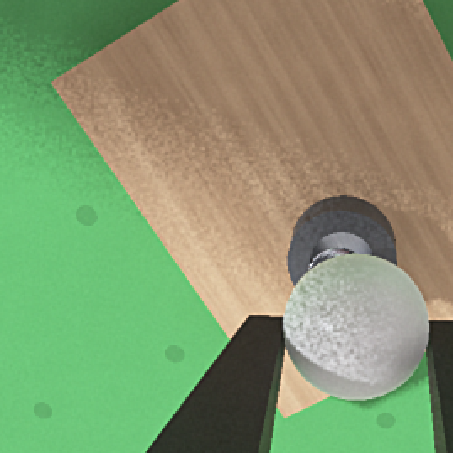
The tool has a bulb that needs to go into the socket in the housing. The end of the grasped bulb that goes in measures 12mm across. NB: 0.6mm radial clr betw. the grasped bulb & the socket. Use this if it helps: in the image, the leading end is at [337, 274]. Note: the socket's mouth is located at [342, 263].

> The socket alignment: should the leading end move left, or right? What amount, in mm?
0.8 mm right
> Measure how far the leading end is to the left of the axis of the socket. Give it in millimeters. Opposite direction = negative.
0.8
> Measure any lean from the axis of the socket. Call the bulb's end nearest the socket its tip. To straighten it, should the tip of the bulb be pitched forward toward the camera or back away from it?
The tip should be pitched forward toward the camera.
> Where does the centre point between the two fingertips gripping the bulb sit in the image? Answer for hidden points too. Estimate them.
[356, 327]
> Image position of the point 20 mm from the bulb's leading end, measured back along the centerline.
[350, 312]
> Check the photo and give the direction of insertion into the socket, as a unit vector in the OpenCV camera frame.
[0.02, -0.42, 0.91]
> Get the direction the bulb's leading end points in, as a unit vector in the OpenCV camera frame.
[-0.13, -0.36, 0.92]
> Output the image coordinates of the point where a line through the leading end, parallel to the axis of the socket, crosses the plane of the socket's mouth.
[338, 261]
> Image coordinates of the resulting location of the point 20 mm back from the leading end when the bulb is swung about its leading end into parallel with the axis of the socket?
[333, 319]
